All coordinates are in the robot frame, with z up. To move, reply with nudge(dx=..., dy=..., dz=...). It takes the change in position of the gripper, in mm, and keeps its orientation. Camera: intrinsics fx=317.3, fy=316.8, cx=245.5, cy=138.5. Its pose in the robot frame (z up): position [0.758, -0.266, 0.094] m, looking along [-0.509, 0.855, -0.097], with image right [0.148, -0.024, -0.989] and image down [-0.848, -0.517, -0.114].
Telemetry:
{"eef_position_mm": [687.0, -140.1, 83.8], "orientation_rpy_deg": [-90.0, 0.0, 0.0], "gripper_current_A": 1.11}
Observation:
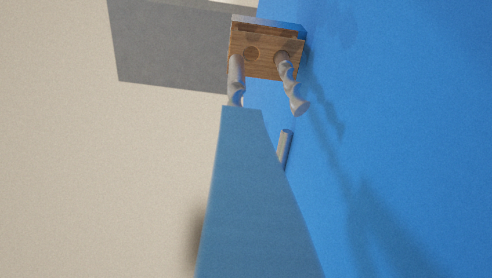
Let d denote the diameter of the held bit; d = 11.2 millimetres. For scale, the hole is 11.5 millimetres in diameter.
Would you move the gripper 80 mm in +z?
nudge(dx=0.0, dy=0.0, dz=80.0)

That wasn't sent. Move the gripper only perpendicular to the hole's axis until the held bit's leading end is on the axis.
nudge(dx=3.6, dy=0.0, dz=-11.0)
